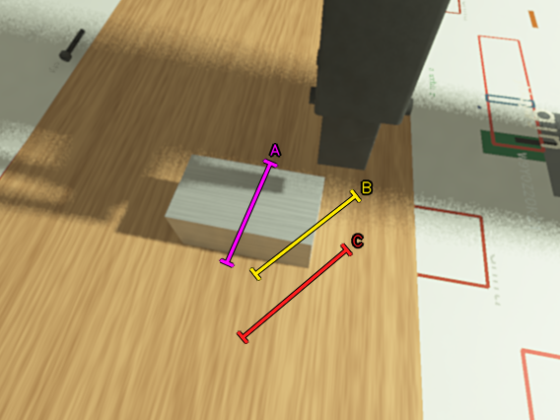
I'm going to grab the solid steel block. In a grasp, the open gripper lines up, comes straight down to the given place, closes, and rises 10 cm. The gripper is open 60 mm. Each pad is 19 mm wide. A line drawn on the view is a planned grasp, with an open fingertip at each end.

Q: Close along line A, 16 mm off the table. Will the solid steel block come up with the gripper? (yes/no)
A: yes
